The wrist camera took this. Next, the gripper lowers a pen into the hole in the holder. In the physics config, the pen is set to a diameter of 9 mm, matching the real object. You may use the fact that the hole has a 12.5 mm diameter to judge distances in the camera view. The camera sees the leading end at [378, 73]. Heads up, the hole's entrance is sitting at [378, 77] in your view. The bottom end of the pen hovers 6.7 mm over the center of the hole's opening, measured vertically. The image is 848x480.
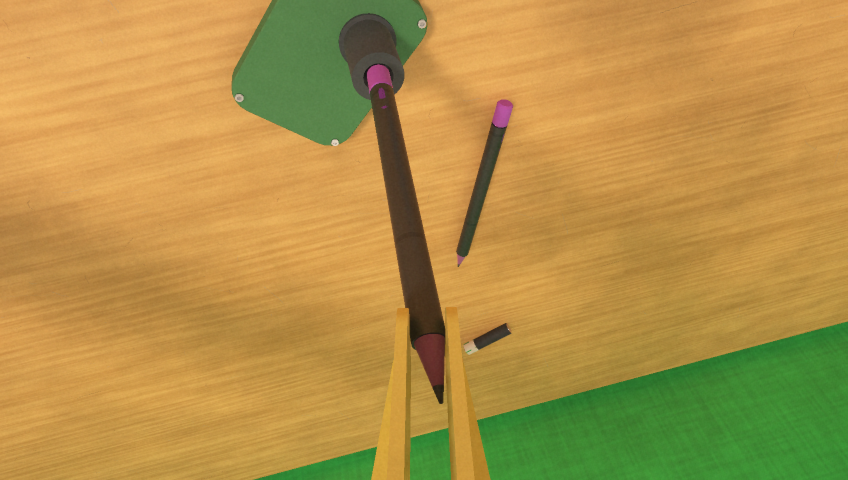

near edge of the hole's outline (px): [374, 64]
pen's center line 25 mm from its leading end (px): [385, 111]
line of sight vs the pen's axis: 32 degrees
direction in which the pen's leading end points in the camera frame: [-0.16, -0.75, 0.64]
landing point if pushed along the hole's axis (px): [375, 65]

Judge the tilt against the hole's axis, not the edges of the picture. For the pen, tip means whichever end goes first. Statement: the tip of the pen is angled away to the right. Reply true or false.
true

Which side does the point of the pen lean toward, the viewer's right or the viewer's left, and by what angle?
The viewer's right, 3°

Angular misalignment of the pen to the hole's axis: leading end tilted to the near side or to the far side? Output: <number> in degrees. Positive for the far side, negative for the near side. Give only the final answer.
-1

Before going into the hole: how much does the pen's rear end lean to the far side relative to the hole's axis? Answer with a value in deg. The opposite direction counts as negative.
1

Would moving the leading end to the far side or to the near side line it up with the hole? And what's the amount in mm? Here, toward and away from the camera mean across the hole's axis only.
far side, 6 mm
